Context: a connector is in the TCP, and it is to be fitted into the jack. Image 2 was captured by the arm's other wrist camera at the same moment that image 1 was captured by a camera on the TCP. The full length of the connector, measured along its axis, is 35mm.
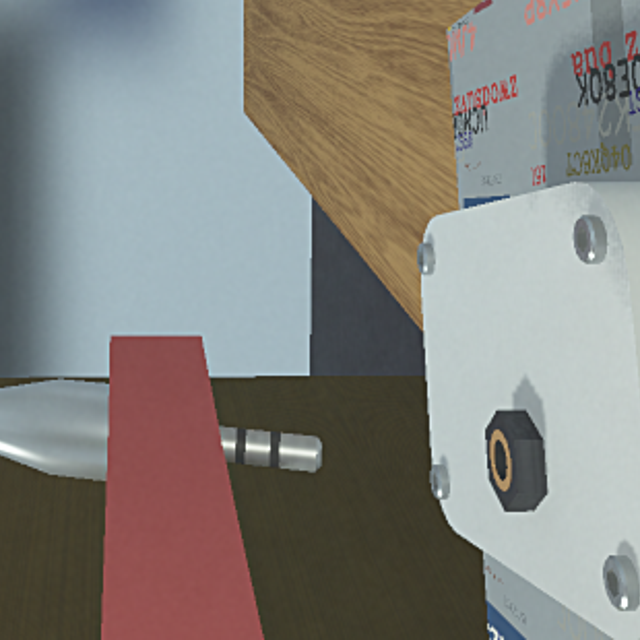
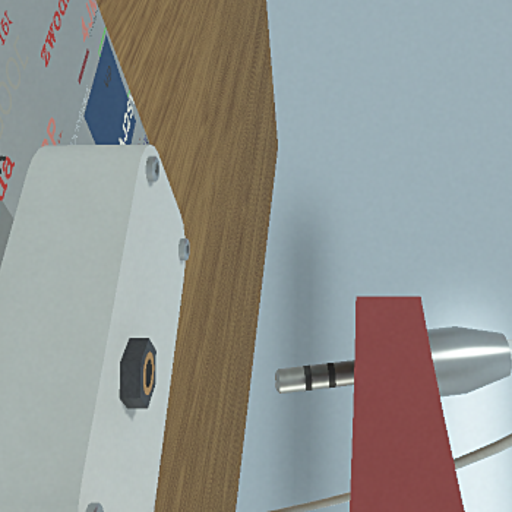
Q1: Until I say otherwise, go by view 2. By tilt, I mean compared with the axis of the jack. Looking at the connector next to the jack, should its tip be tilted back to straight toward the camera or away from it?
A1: Its tip should be tilted back away from the camera.
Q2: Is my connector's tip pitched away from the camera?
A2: No.
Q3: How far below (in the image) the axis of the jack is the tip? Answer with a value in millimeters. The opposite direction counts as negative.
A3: 1.3
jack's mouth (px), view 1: (500,460)
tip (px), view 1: (320,454)
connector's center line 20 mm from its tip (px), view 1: (129,434)
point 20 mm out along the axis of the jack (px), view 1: (307,460)
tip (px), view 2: (275,381)
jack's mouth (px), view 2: (148,373)
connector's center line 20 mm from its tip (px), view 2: (408,365)
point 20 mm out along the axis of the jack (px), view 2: (283,372)
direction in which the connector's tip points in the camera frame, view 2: [-0.99, 0.07, -0.14]
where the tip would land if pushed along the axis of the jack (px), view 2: (148,382)
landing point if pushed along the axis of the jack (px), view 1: (503,454)
